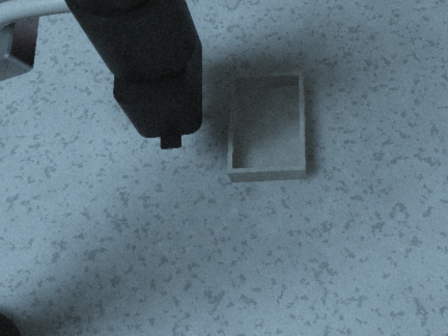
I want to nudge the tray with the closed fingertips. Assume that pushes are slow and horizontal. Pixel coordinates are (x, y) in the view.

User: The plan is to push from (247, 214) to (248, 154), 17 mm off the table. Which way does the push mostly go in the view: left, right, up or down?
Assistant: up

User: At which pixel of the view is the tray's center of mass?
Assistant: (268, 127)

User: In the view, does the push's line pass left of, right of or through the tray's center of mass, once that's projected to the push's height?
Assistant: Left of it

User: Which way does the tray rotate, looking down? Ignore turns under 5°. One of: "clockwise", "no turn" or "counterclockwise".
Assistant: clockwise
